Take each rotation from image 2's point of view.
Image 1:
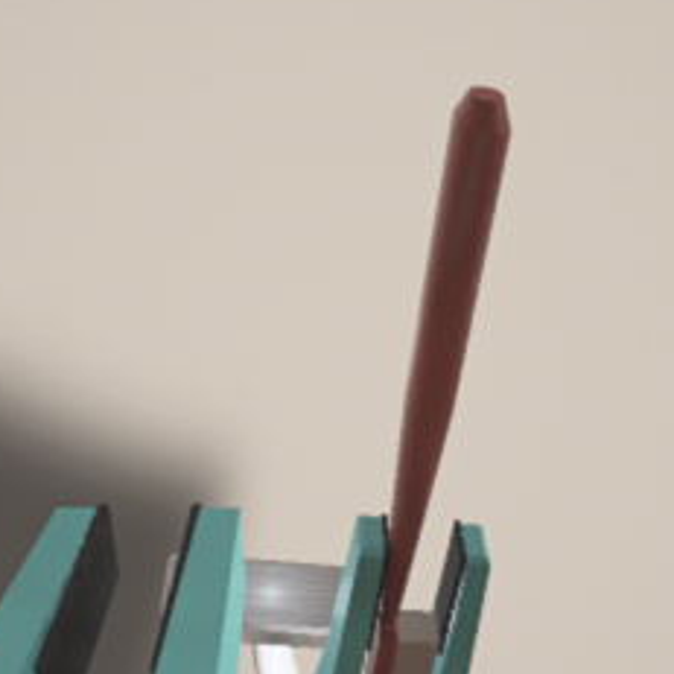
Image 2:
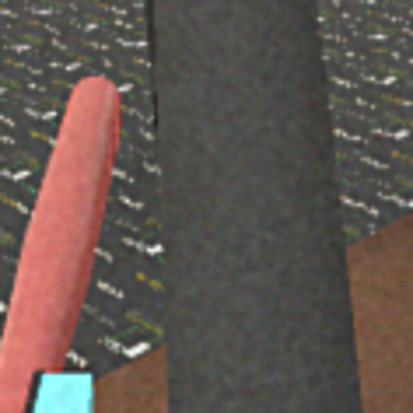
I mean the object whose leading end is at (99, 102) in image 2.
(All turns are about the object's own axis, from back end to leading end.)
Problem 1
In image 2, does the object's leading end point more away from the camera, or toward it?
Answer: away
